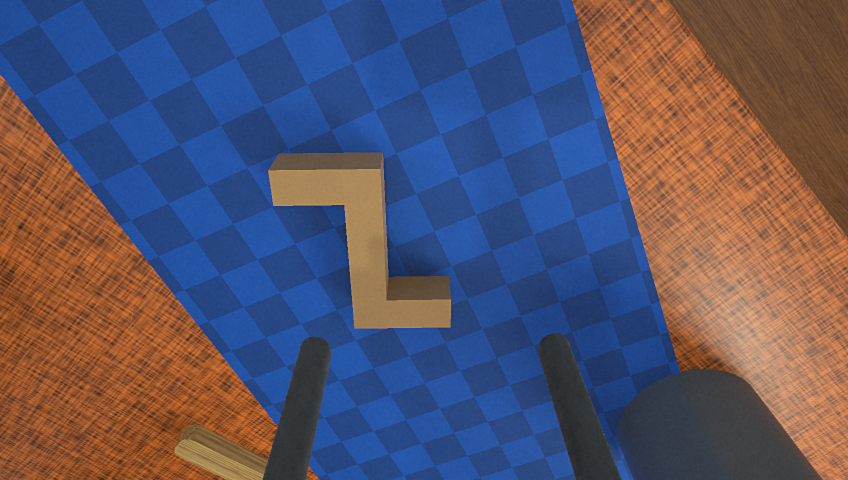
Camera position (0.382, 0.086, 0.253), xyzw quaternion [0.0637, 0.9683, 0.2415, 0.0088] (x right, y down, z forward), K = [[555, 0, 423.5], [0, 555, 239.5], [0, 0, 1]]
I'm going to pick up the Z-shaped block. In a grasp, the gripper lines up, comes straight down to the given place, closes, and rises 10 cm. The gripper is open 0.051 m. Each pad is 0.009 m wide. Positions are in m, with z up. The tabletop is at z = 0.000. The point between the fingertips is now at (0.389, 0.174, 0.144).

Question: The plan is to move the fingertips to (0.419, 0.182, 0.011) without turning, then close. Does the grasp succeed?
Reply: No

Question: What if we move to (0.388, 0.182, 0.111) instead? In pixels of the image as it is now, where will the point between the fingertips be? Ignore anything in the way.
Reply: (438, 297)

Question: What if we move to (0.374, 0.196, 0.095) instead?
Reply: (483, 301)

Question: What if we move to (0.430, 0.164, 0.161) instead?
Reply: (244, 380)

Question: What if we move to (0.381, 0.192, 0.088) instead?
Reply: (459, 281)

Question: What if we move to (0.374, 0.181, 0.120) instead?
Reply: (487, 307)

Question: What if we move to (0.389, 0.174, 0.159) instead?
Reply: (436, 386)
